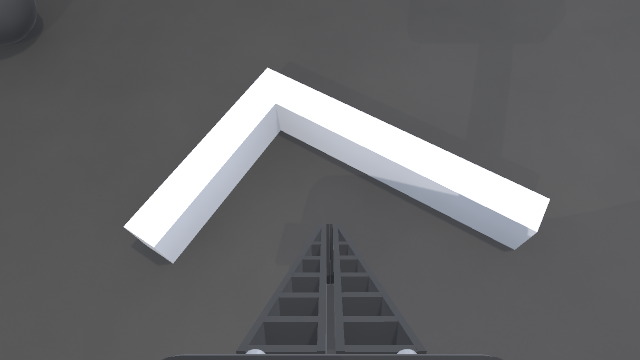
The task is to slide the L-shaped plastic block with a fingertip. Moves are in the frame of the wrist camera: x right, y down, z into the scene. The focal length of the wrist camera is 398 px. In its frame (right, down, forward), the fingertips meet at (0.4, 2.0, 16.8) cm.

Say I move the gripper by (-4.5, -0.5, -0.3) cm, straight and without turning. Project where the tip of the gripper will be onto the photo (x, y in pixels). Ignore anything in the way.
(221, 216)

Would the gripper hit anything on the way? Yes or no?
No

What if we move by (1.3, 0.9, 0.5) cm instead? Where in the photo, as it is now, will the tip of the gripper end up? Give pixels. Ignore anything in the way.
(359, 248)

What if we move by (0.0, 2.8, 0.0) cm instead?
(329, 293)
